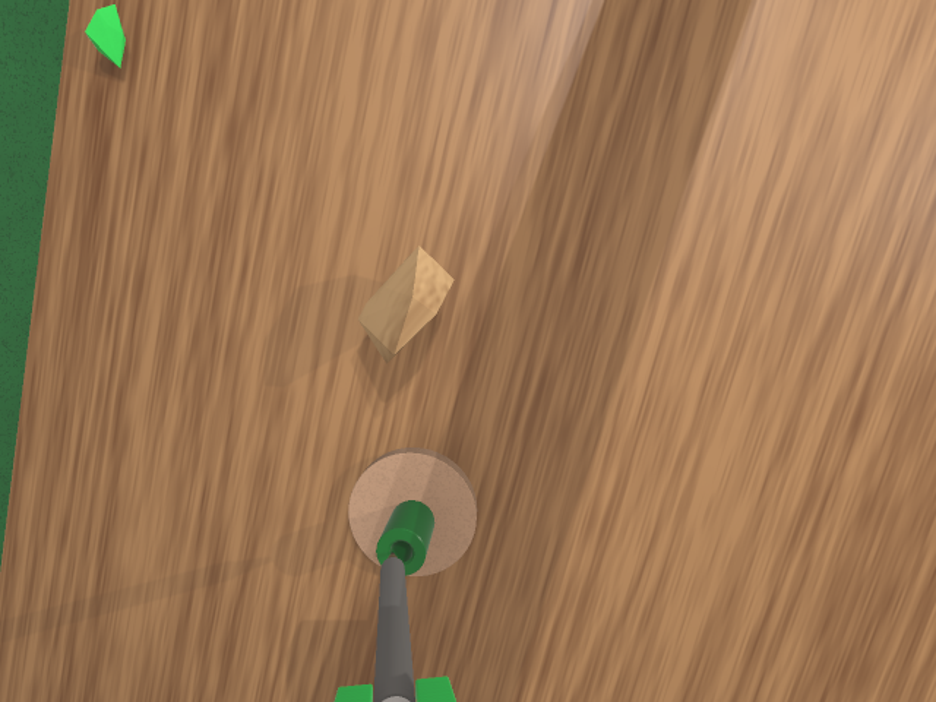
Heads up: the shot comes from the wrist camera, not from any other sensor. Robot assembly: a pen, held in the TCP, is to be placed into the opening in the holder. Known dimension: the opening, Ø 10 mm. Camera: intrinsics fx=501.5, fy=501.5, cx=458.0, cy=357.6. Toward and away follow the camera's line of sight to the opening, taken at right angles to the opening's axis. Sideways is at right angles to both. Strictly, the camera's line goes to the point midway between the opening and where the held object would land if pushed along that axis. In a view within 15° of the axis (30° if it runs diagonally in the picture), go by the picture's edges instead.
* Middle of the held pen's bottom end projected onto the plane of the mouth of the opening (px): [392, 552]
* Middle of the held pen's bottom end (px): [392, 552]
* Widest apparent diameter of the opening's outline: 23 px
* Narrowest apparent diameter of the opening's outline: 21 px
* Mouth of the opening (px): [400, 552]
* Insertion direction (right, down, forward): [0.08, -0.12, 0.99]

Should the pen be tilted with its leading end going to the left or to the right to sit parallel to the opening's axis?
Right

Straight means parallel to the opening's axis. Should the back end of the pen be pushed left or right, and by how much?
Left, 7.4°

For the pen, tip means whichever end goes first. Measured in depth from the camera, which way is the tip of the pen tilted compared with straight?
Away from the camera

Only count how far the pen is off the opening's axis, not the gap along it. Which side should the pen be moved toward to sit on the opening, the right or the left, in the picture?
right
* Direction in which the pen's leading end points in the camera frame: [-0.13, 0.07, 0.99]
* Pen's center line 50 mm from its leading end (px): [393, 600]

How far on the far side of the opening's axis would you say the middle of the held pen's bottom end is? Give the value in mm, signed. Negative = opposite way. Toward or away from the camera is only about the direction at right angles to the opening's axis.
1.4

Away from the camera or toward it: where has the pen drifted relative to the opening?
Away from it
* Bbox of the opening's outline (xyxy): [389, 541, 412, 563]
